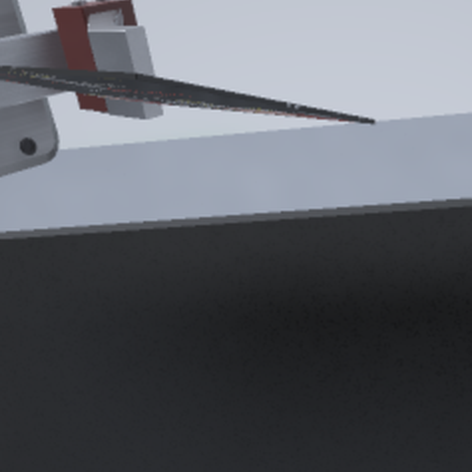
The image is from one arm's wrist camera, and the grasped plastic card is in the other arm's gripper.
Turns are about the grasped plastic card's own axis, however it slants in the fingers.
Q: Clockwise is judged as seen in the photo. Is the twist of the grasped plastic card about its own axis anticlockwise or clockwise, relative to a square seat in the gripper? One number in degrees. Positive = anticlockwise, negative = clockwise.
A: -19

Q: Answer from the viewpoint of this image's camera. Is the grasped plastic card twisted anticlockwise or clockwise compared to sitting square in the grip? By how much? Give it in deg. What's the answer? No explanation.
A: Clockwise, 19°
